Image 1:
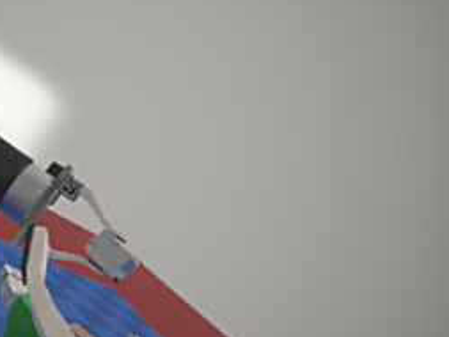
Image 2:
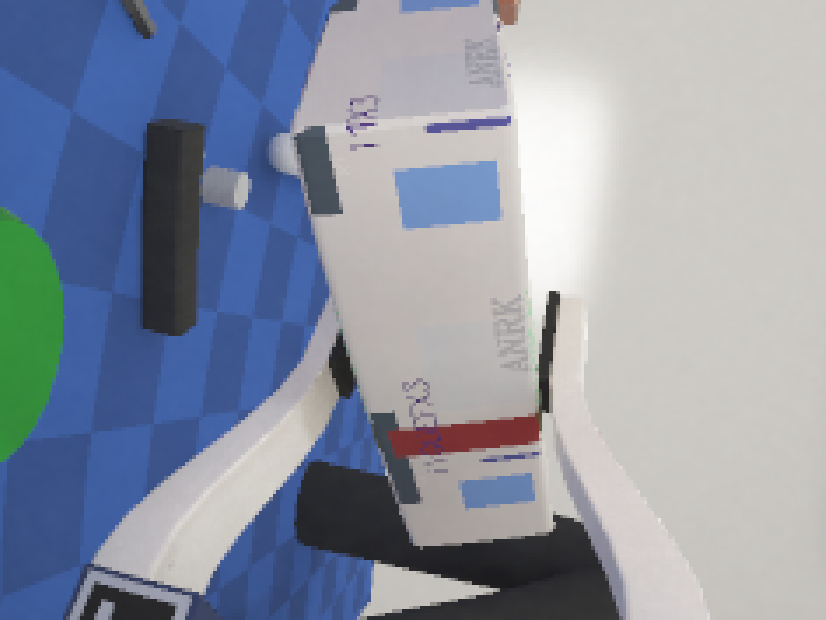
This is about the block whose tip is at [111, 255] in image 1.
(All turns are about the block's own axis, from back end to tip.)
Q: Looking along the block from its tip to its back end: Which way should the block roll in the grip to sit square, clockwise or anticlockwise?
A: Anticlockwise

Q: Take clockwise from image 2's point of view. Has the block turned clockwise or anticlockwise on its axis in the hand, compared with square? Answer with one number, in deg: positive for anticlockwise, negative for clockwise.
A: 13

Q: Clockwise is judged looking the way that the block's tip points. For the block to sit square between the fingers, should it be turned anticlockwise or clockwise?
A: Clockwise
